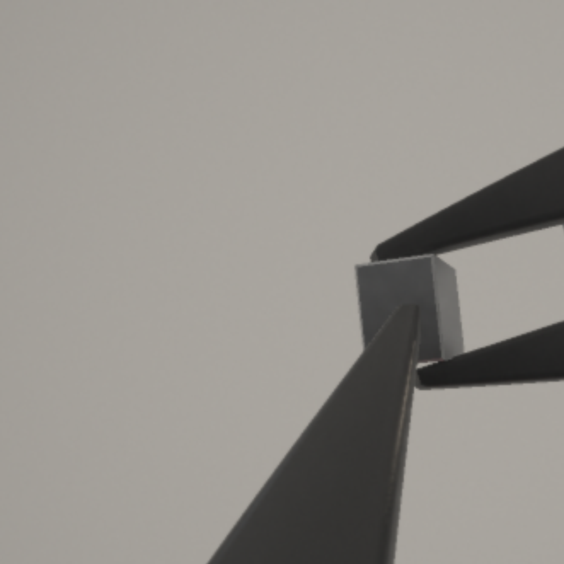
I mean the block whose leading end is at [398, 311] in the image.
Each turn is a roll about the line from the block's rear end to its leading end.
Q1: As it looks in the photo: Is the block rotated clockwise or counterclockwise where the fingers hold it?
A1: Clockwise
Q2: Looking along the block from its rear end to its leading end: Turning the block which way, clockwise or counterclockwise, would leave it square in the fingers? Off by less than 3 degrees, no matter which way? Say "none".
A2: Clockwise
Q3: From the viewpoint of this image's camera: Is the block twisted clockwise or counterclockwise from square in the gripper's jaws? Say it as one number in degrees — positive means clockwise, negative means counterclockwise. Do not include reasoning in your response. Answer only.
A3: 14
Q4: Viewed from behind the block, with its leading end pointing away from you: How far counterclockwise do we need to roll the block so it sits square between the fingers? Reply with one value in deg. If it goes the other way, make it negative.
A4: -14
